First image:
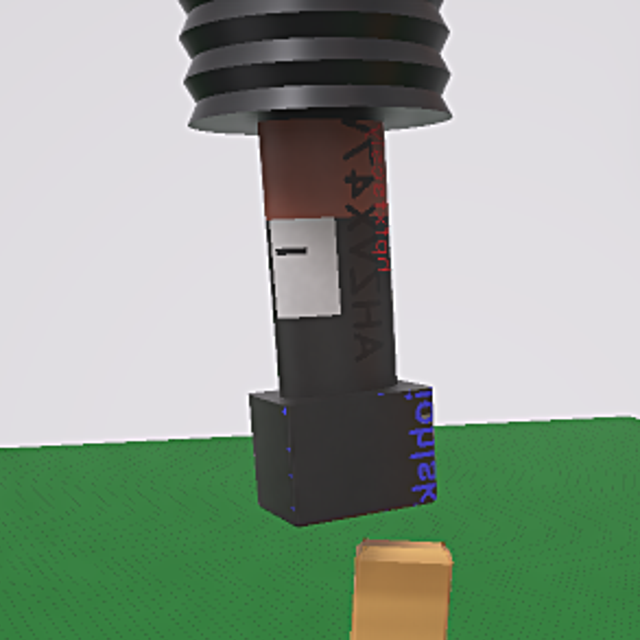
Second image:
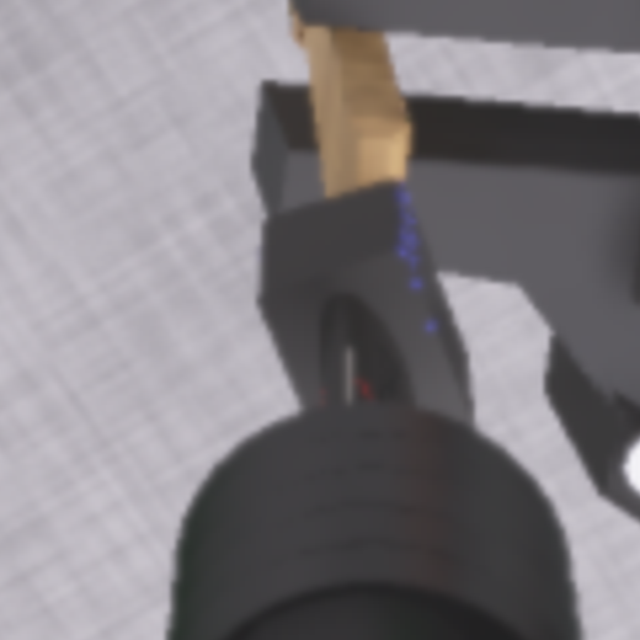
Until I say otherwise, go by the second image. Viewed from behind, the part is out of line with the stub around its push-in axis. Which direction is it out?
Counterclockwise
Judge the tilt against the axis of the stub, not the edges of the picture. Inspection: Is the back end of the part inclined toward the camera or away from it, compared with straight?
The back end is inclined 6° away from the camera.
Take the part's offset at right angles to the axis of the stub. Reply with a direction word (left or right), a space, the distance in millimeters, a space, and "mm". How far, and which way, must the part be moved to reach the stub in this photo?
right 1.3 mm
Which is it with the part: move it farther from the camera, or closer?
Move it closer to the camera, 4.9 mm.
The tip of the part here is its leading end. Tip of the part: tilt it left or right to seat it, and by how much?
Left by 4°
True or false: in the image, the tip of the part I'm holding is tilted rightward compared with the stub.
True
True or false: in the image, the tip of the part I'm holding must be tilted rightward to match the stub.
False
